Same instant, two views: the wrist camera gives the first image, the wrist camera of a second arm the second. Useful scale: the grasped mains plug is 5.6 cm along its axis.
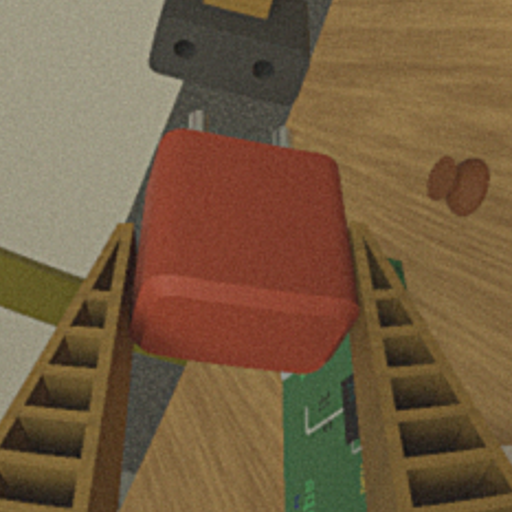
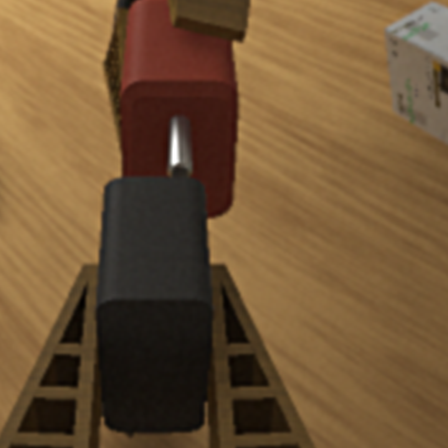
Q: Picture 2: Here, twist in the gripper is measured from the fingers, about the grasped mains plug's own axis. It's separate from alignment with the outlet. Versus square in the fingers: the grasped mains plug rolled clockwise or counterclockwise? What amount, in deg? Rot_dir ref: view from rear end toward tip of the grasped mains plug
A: Clockwise, 15 degrees

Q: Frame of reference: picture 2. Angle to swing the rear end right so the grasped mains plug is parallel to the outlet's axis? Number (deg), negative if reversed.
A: -1

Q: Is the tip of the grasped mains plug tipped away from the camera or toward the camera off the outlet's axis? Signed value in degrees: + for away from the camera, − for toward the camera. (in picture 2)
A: -4

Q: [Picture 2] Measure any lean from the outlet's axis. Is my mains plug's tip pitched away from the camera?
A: No.

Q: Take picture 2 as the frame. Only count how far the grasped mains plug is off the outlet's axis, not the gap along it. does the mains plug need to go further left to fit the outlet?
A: yes

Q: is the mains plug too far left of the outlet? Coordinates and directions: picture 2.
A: no

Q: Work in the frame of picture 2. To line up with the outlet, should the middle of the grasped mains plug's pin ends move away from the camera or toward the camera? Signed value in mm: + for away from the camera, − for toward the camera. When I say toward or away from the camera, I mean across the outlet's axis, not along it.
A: -7

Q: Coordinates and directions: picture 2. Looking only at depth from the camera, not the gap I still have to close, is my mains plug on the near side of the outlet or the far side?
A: It's on the far side.

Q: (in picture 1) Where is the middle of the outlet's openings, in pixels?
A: (224, 59)

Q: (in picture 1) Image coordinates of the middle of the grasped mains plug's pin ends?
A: (241, 125)

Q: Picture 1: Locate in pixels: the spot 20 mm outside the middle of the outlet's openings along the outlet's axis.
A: (217, 111)

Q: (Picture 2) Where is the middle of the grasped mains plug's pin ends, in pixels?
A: (179, 212)

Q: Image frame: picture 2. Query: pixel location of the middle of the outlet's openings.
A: (149, 249)

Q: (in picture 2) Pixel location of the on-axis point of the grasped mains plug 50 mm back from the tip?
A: (178, 72)

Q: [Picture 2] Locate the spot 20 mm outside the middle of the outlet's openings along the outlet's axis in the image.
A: (150, 171)

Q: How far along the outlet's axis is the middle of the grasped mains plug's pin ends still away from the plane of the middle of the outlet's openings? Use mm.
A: 16 mm

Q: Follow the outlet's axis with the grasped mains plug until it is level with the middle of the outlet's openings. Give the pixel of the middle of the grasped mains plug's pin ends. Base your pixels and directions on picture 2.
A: (181, 273)

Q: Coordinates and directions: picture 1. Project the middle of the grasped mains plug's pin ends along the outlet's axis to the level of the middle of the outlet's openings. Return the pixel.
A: (245, 84)

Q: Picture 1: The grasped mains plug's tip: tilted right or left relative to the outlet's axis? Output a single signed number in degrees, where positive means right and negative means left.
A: -4

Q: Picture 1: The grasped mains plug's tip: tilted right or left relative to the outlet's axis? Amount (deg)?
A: Left, 4 degrees
